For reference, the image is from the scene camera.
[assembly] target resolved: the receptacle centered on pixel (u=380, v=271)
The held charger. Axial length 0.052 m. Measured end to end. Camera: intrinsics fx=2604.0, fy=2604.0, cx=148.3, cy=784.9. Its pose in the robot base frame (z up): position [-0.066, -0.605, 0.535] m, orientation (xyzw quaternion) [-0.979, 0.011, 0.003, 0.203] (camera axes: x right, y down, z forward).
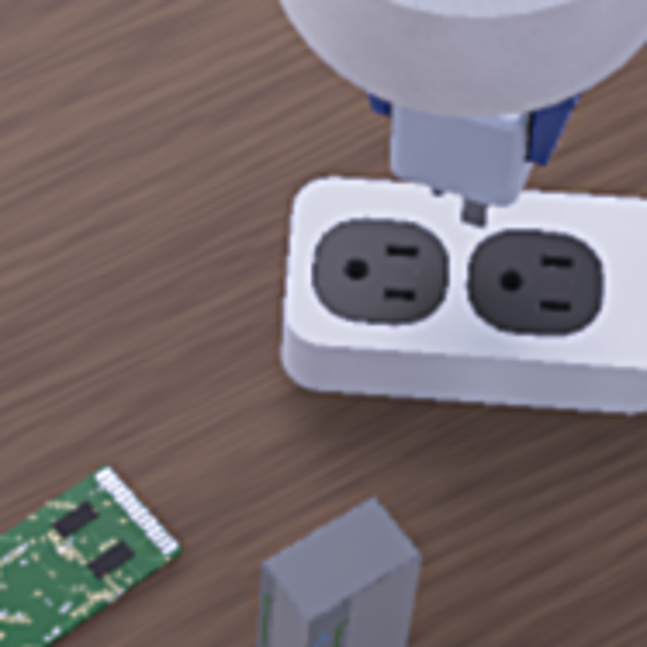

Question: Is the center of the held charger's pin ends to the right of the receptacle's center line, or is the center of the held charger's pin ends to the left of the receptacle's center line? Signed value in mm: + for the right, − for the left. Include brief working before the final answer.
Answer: Bottom at [461, 196], receptacle at [380, 271]
Gap along the axis ≈ 17.4 mm
Pushed straight in, it lands at [454, 239]
Its miss has a component of 68.4 px to the right
Scale that way ≈ 4.08 px/mm
Offset = 68.4 / 4.08 = 16.8 mm
Answer: 16.8

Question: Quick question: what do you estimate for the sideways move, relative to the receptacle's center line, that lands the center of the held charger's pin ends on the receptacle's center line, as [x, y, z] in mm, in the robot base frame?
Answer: [-18.7, -8.8, 0.0]

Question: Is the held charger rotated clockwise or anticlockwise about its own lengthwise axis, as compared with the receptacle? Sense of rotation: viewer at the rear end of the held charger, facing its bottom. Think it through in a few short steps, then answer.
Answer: Across its bottom, its midline runs from [429, 187] to [494, 206]
Matched to the receptacle, that would run from [427, 195] to [496, 197]
So it's rolled about 16° clockwise
Answer: Clockwise

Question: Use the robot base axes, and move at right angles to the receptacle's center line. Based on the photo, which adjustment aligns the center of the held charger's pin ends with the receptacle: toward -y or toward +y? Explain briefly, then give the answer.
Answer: Move to the right ≈ -16.8 mm, along [0.98, -0.18, 0.00]
Move away from the viewer ≈ -12.1 mm, along [0.18, 0.98, 0.00]
y: -16.8 × -0.18 + -12.1 × 0.98 = -8.8 mm
Answer: -y

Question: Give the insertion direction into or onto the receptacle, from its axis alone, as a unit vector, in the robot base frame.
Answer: [0.00, 0.00, -1.00]

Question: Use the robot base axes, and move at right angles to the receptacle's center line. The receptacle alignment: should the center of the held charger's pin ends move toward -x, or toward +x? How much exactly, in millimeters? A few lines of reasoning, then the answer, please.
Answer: Move to the right ≈ -16.8 mm, along [0.98, -0.18, 0.00]
Move away from the viewer ≈ -12.1 mm, along [0.18, 0.98, 0.00]
x: -16.8 × 0.98 + -12.1 × 0.18 = -18.6 mm
Answer: -x, 18.6 mm

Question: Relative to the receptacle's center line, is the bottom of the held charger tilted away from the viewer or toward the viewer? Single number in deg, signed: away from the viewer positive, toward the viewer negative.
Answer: 4

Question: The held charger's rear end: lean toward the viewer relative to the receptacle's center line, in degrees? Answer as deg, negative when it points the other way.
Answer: 4

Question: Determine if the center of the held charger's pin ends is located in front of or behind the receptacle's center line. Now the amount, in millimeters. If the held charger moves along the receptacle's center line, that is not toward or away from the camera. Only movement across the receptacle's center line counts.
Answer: Behind, 12.1 mm
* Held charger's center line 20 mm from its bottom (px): [465, 149]
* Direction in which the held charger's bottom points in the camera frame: [0.07, 0.33, 0.94]
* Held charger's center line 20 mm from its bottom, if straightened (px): [470, 144]
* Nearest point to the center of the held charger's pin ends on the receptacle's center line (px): [386, 228]
